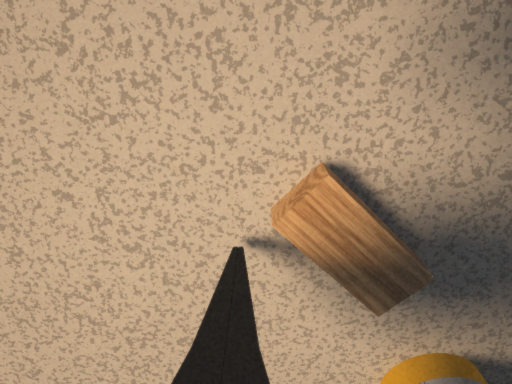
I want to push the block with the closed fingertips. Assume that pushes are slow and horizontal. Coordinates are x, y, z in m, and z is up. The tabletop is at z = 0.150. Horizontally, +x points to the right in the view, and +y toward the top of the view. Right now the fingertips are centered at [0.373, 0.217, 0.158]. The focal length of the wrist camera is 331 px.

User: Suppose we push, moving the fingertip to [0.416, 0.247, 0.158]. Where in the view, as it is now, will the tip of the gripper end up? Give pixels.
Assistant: [337, 190]

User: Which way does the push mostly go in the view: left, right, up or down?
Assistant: right

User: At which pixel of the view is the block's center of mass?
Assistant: [351, 242]

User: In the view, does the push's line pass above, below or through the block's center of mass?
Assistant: Above it

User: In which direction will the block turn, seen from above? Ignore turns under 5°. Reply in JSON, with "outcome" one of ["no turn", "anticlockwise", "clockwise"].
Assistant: {"outcome": "clockwise"}
